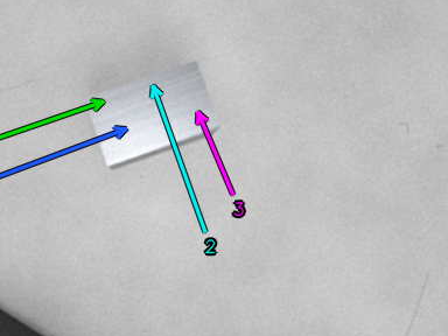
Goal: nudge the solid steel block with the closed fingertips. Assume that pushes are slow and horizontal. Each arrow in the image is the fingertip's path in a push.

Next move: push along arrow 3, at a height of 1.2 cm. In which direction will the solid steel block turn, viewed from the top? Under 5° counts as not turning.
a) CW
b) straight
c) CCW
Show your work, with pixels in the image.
The push goes from (232, 193) to (198, 112).
In the image, it goes mostly up.
The center of mass is at (152, 118).
The push's line passes right of the center of mass.
Pushing up, right of the center of mass, turns it counterclockwise.
Answer: c
